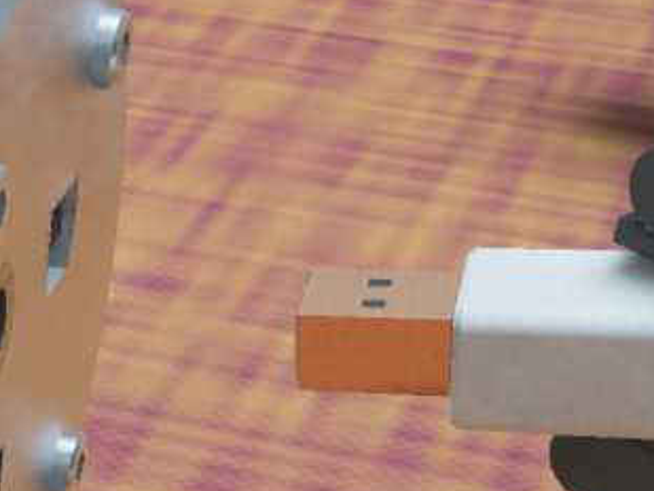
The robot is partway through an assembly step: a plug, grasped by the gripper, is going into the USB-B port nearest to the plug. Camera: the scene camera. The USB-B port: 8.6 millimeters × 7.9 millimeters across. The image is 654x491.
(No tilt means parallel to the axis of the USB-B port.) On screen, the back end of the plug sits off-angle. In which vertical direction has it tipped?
Up
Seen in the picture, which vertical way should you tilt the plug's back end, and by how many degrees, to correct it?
Down, 7°
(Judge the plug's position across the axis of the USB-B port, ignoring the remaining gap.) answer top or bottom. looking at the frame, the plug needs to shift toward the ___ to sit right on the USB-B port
top
